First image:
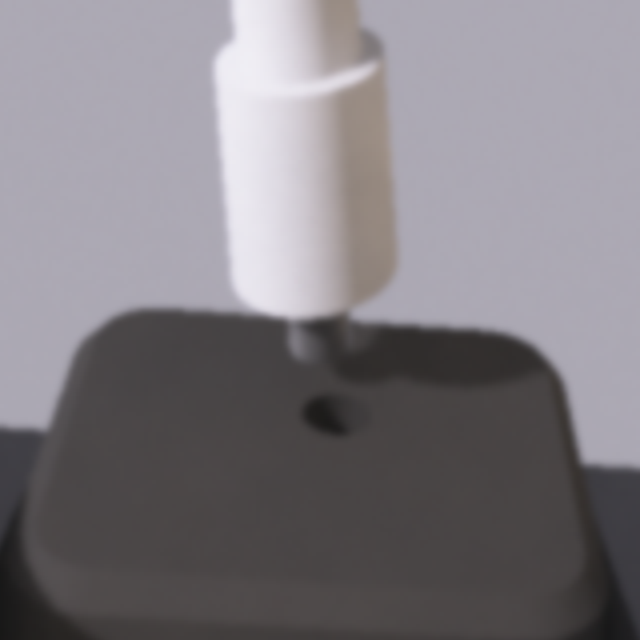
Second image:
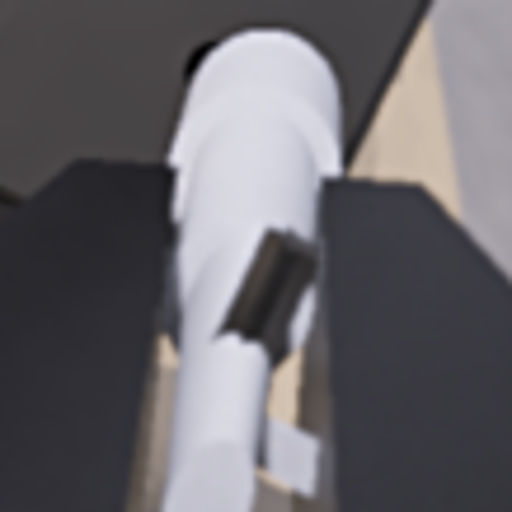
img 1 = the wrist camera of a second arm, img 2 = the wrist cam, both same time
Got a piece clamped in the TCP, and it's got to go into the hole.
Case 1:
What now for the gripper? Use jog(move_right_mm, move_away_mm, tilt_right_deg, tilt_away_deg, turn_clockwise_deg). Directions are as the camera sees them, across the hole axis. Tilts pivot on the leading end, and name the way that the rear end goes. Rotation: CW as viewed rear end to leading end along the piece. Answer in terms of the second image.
jog(-4.2, -0.3, 2, 10, 0)
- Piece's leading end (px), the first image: [321, 345]
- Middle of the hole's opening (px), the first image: [336, 414]
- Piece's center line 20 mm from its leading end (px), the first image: [301, 68]
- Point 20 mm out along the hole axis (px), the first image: [364, 115]
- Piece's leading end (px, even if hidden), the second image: [266, 91]
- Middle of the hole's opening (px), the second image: [214, 71]
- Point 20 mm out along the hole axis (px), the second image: [198, 204]
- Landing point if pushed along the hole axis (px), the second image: [267, 77]
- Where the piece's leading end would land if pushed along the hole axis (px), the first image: [318, 379]
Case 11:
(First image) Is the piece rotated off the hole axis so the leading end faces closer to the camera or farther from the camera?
Farther
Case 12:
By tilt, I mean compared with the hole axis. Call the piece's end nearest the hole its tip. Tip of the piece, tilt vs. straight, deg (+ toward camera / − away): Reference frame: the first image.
-6°
